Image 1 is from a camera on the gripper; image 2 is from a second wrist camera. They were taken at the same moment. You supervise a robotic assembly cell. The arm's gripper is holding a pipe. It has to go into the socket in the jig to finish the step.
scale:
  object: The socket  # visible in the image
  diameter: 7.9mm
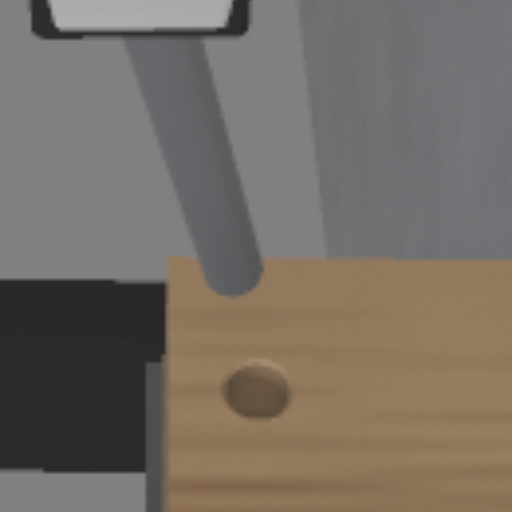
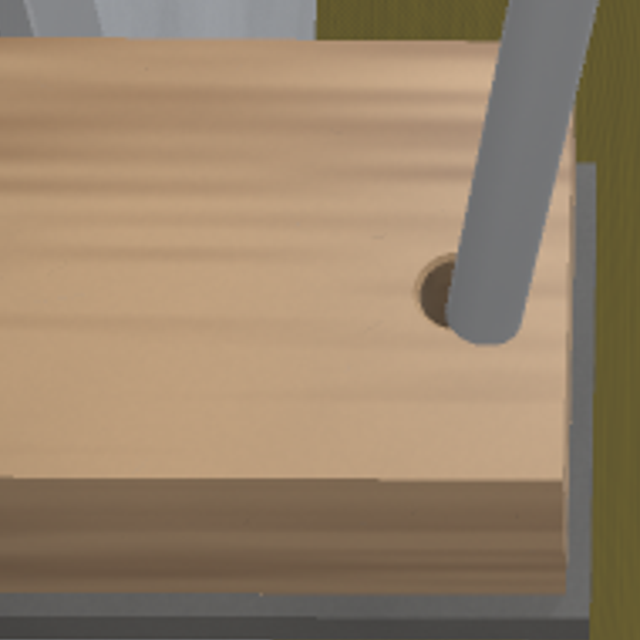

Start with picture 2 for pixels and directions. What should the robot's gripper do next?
Swing the pipe's rear end 12 deg to the left and 11 deg toward the viewer, pivoting on its tip. Shift the pipe 2.2 mm to the left and 9.6 mm away from the viewer. Then push it straight in.
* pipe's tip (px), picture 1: [233, 269]
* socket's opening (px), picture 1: [258, 389]
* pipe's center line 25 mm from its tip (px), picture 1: [205, 178]
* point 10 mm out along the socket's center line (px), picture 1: [263, 343]
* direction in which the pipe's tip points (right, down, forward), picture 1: [0.14, 0.42, 0.89]
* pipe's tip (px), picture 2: [483, 315]
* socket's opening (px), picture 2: [458, 291]
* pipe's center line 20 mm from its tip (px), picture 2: [516, 166]
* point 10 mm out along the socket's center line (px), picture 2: [453, 240]
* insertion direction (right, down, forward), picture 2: [-0.03, 0.62, 0.79]
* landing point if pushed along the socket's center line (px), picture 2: [488, 375]
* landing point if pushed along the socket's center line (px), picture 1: [228, 326]
